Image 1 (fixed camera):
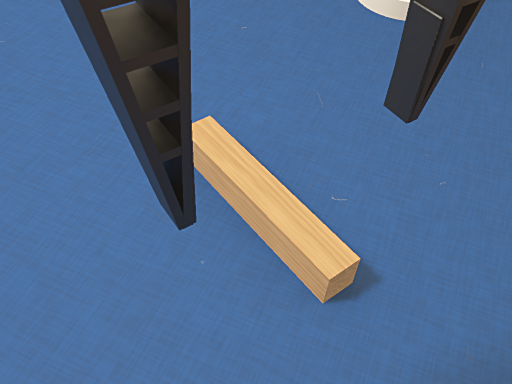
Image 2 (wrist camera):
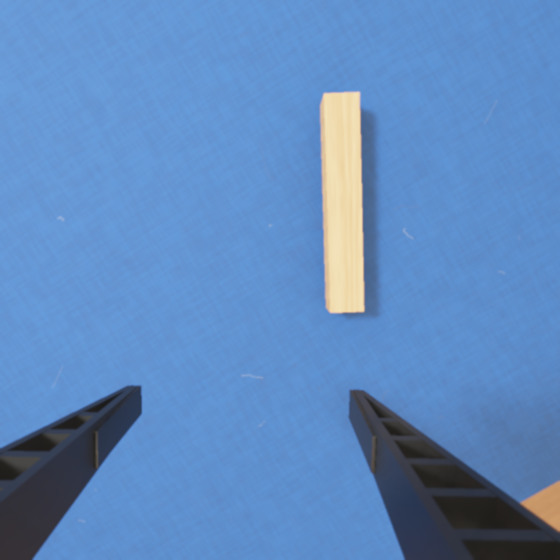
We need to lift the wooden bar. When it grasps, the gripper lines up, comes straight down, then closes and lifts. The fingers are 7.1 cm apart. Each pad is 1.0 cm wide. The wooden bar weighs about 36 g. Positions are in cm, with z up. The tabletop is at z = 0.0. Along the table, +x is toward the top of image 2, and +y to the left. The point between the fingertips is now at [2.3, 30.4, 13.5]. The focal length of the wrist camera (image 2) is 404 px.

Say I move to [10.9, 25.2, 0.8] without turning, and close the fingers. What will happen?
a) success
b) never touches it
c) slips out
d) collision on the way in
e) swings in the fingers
a

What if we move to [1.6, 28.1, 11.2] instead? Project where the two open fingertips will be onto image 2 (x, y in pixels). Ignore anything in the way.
[218, 395] and [395, 398]

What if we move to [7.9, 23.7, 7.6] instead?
[321, 238] and [470, 242]

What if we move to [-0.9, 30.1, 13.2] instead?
[154, 483] and [354, 487]

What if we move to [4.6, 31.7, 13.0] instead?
[108, 332] and [311, 336]

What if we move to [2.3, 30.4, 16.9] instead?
[97, 449] and [371, 454]

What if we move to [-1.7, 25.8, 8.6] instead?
[277, 441] and [427, 444]

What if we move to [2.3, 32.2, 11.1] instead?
[118, 377] and [295, 380]

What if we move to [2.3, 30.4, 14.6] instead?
[130, 412] and [354, 416]
